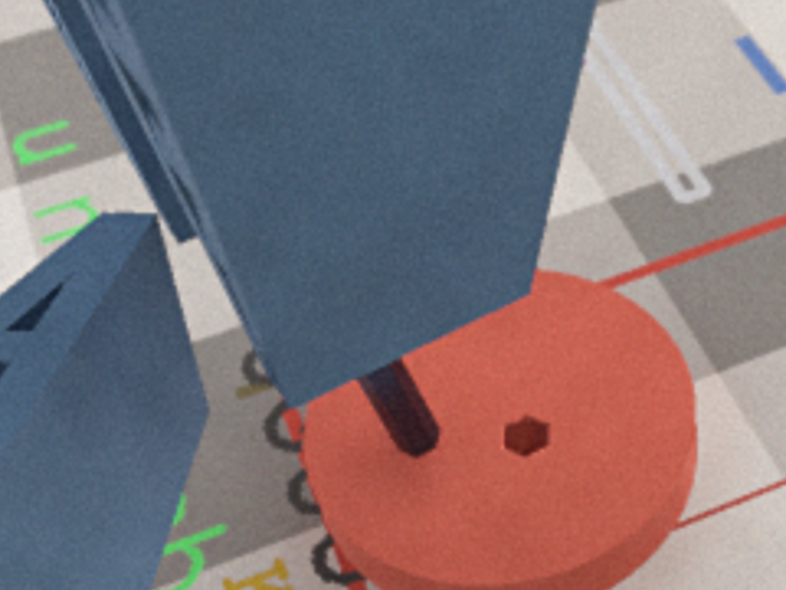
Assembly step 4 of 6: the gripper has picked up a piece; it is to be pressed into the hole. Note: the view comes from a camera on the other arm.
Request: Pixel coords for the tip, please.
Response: (420, 441)
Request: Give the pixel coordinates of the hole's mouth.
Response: (526, 435)
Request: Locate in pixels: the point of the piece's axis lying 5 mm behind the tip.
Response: (399, 405)
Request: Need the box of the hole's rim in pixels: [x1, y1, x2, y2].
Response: [504, 416, 548, 455]
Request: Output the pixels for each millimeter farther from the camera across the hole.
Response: 9.4
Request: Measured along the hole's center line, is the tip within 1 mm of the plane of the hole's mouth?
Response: Yes
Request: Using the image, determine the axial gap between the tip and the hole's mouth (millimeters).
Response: 0.5 mm
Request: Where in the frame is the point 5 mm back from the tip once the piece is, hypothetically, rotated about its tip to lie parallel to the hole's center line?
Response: (411, 406)
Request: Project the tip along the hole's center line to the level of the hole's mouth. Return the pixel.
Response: (421, 444)
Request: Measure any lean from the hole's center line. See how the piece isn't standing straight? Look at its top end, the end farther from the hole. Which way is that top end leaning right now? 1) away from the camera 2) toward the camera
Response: 1
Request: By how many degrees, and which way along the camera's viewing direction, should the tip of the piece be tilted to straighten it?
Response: 5° away from the camera
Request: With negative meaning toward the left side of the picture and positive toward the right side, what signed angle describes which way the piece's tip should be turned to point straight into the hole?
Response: -10°
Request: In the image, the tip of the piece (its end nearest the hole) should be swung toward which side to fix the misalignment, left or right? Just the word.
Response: left
